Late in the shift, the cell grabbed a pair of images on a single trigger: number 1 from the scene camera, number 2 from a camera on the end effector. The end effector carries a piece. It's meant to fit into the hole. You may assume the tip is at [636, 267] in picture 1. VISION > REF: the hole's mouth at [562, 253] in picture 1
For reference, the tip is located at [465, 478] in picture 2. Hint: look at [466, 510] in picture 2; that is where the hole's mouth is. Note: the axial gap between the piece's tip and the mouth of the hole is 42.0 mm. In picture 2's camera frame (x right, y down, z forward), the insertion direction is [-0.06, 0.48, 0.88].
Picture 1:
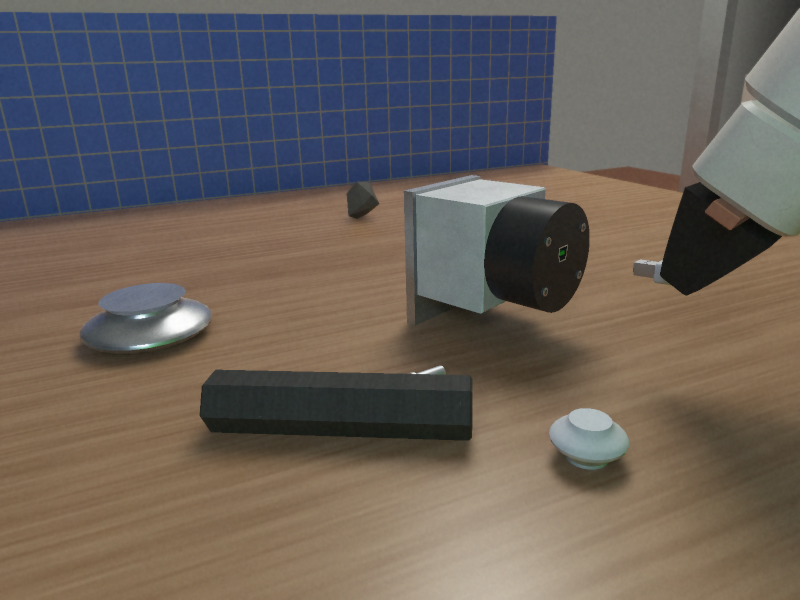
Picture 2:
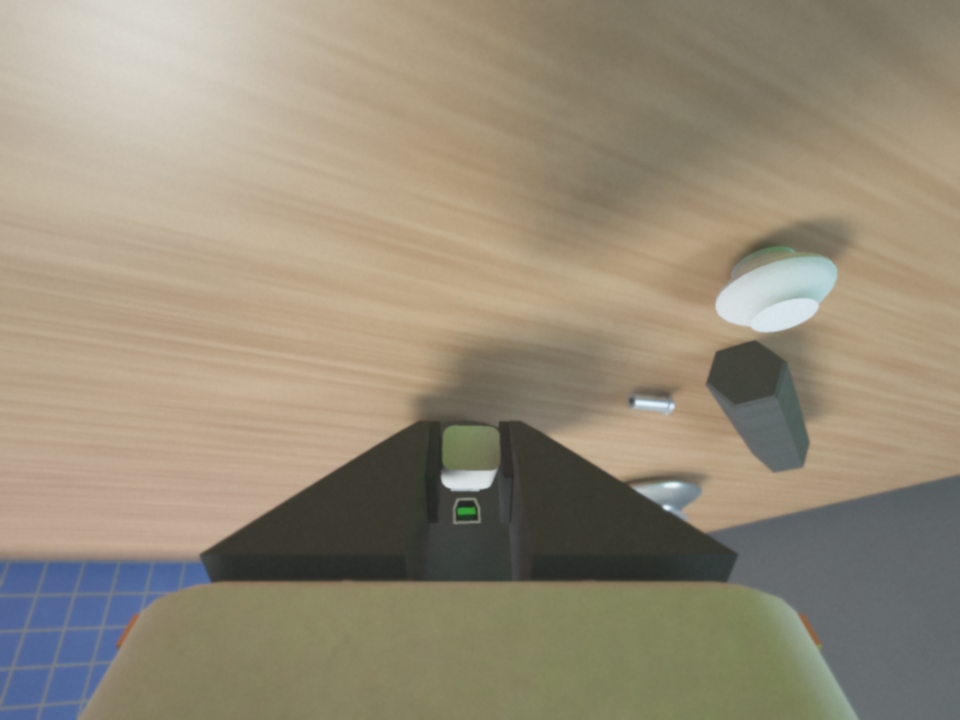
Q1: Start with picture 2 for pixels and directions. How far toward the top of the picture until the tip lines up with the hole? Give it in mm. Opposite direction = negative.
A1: -0.3

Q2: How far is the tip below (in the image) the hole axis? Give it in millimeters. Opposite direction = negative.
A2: -0.3

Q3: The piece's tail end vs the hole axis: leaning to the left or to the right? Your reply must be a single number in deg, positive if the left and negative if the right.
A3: 0.0

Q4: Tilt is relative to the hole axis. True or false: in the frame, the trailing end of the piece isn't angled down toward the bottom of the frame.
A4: False

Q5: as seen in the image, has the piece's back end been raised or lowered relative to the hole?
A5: it's been lowered.

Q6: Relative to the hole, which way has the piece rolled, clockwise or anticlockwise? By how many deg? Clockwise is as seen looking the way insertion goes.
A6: Clockwise, 2.9 deg
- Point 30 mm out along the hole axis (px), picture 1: [612, 263]
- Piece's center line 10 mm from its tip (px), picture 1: [655, 270]
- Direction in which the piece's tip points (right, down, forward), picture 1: [-0.73, -0.18, 0.66]
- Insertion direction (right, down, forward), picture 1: [-0.73, -0.23, 0.65]
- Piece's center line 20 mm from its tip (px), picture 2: [468, 460]
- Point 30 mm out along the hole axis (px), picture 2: [471, 489]
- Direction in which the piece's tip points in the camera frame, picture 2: [-0.06, 0.44, 0.90]
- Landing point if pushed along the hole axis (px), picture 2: [459, 509]
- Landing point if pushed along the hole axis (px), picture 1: [565, 253]
